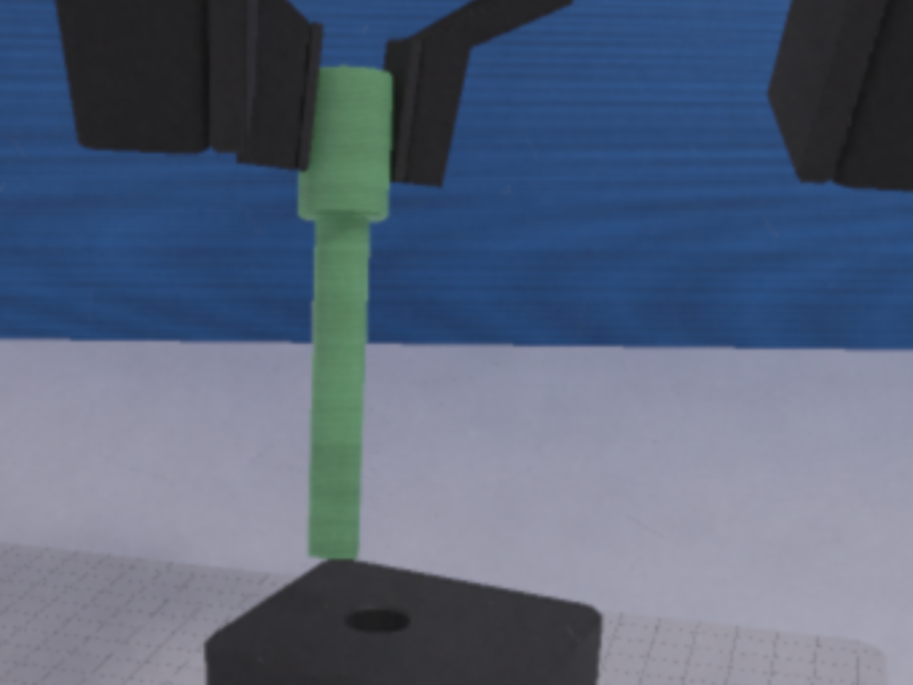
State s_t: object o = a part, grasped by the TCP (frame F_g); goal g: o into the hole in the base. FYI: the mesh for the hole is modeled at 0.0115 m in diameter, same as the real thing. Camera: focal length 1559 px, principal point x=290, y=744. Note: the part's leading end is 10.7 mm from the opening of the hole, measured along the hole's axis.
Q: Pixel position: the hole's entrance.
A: x=378, y=618
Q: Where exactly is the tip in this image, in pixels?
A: x=333, y=556
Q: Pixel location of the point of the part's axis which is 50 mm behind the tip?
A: x=341, y=255
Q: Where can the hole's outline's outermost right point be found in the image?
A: x=410, y=618
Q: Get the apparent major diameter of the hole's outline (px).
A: 66 px
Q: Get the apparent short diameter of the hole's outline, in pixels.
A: 26 px
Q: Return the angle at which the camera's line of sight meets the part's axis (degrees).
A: 84°
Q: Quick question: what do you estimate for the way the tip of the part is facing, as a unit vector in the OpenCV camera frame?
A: [-0.02, 0.98, 0.22]
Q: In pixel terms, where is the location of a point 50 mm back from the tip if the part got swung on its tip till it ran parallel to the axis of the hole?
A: x=333, y=259
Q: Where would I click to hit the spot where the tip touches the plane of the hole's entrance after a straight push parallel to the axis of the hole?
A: x=332, y=613
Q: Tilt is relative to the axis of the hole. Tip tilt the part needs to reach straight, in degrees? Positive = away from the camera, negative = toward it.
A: +15°
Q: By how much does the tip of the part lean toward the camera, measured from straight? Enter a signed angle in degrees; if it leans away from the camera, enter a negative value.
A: 15°
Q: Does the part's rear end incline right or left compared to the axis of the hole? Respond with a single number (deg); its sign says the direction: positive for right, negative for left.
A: 1
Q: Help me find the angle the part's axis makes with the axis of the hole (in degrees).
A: 15°
